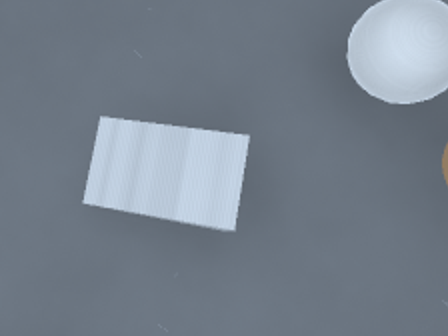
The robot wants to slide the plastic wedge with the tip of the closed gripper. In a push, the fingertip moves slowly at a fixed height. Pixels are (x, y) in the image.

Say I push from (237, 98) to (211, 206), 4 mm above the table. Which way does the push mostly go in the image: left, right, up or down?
down

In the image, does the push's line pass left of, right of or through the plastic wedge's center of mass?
Right of it

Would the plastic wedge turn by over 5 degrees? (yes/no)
yes
